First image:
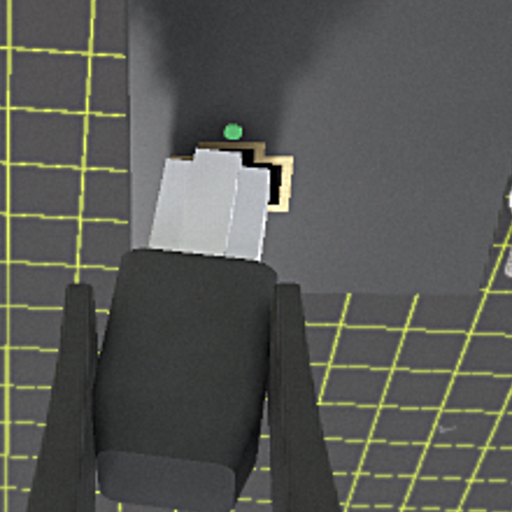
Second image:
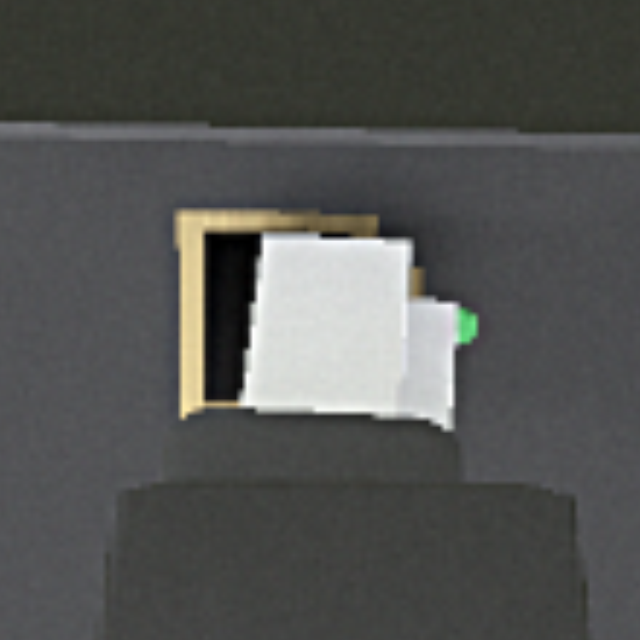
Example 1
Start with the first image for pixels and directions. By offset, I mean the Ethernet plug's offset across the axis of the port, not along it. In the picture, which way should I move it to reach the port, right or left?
right

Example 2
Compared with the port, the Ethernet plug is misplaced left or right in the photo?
Left

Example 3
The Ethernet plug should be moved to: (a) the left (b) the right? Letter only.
b

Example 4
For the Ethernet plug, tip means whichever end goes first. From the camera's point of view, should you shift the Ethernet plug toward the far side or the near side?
The far side

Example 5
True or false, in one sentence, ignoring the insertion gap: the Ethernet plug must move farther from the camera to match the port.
True, it must move farther from the camera.

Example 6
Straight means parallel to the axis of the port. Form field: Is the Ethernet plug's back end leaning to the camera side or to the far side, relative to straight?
The back end leans 3° to the far side.

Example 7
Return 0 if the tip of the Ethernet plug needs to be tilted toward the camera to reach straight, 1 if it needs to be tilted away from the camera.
1

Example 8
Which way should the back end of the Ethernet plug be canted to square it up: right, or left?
It should be canted right.

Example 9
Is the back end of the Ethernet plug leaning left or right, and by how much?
Left, 9°
